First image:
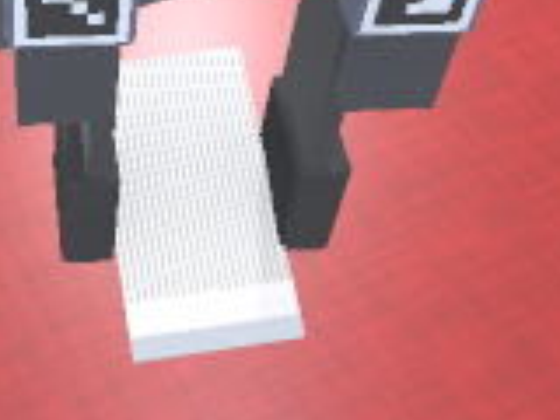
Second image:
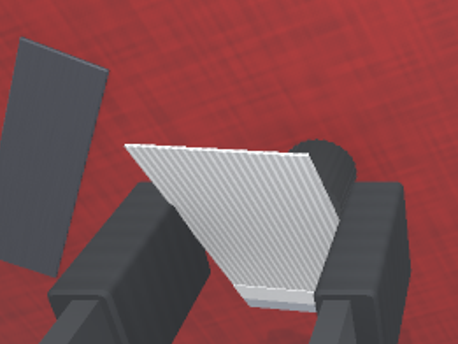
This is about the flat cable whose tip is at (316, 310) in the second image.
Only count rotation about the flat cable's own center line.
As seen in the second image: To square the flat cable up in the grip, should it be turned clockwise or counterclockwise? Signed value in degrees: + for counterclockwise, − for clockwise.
5.7
